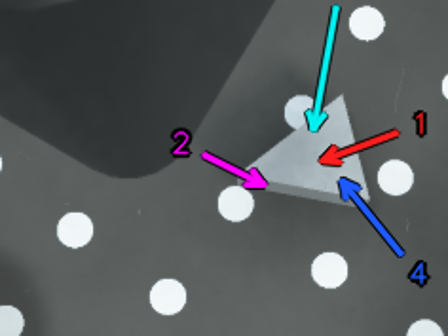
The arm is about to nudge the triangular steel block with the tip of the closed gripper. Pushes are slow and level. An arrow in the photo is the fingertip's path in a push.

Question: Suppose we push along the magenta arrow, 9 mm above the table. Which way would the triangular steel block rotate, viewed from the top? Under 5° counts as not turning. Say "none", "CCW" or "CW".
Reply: CCW
